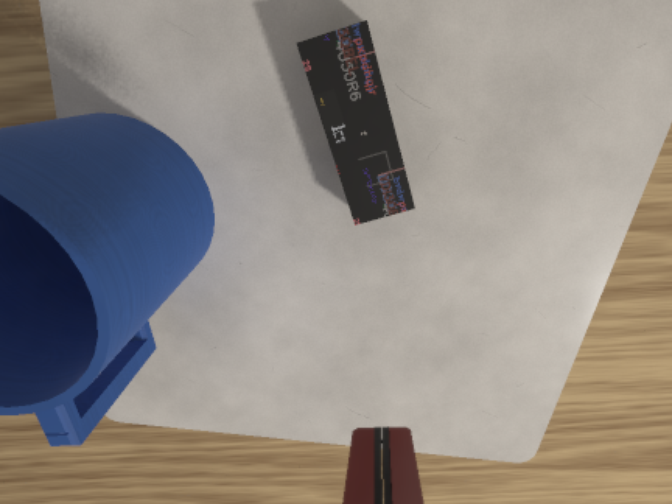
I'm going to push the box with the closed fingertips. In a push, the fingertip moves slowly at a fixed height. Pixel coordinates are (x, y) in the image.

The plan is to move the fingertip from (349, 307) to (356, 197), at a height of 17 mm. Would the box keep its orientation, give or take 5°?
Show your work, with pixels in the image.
In the image, it goes mostly up.
The center of mass is at (361, 129).
The push's line passes through the center of mass.
Pushing up, through the center of mass, slides it with almost no turn.
Answer: Yes
